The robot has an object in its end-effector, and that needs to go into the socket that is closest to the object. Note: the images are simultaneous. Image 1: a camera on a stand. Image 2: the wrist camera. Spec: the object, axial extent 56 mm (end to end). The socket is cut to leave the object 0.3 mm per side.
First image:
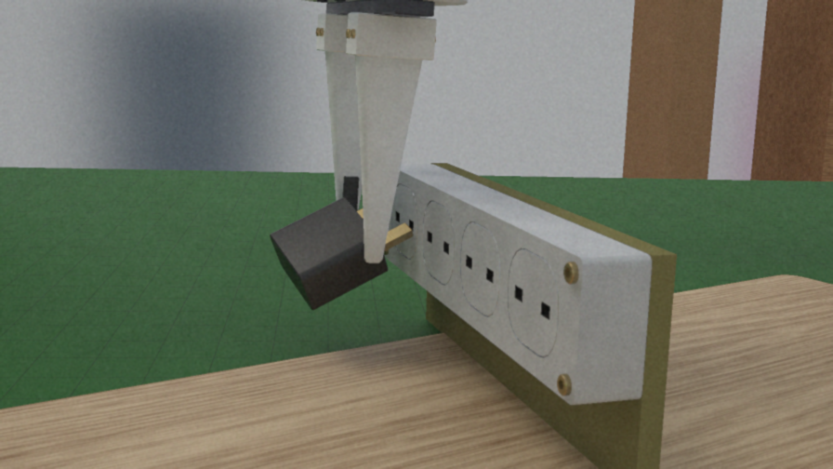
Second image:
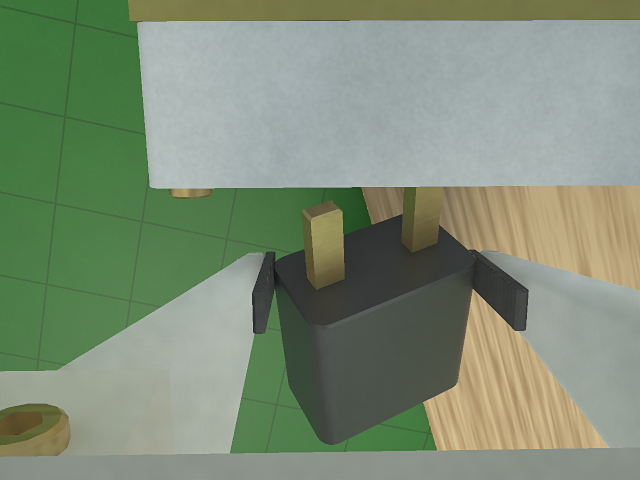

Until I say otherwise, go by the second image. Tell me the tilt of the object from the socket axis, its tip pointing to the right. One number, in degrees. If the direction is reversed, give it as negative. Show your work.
Tip at (374, 191)
50 mm back along its center line: (372, 364)
If it were straight, that would be at (370, 431)
The difference has a component of 3.3 px to the right
At about 4.5 px/mm, that's 3.3 / 4.5 = 0.7 mm
Its rear end leans asin(0.7 / 50) = 1° that way, so its tip points to the left
So: -1
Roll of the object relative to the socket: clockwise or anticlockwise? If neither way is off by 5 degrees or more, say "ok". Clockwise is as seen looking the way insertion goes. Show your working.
Across its tip, its midline runs from (305, 214) to (438, 169)
Matched to the socket, that would run from (298, 195) to (451, 186)
So it's rolled about 25° clockwise
So: clockwise
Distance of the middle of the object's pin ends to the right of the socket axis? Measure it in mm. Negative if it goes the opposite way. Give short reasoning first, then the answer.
Tip at (374, 191), socket at (356, 169)
Gap along the axis ≈ 3.8 mm
Pushed straight in, it lands at (375, 170)
Its miss has a component of 19.0 px to the right
Scale that way ≈ 5.41 px/mm
Offset = 19.0 / 5.41 = 3.5 mm
So: +3.5
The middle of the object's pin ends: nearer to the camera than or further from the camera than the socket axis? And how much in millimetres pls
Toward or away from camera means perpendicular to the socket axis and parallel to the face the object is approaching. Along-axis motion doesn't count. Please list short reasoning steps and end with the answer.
The second image: tip at (374, 191), socket at (356, 169)
The first image: tip at (398, 216), socket at (404, 221)
Let g be the gap along the axis, d the offset away from the second image's camera, and s the offset to the right in the second image
s ≈ 3.5 mm
In the second image it looks 4.1 mm out along the axis: 0.99 g - 0.12 d = 4.1
In the first image it looks -2.1 mm across the axis (down is positive): 1.0 d + 0.1 s = -2.1
Solving: g = 3.8 mm, d = -2.4 mm
So: 2.4 mm nearer
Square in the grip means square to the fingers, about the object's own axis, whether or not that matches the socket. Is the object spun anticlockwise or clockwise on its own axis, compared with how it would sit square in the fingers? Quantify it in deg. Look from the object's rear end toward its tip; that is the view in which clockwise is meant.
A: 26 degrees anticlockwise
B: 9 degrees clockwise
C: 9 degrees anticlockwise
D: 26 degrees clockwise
D
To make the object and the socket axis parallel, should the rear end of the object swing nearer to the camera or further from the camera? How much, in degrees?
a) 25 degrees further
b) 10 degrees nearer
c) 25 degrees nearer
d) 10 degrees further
c
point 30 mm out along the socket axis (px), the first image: (341, 222)
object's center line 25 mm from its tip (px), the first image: (351, 240)
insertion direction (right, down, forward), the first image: [0.95, -0.03, 0.30]
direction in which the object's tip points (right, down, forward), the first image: [0.86, -0.45, 0.24]
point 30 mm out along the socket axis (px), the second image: (354, 318)
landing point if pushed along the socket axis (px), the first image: (406, 216)
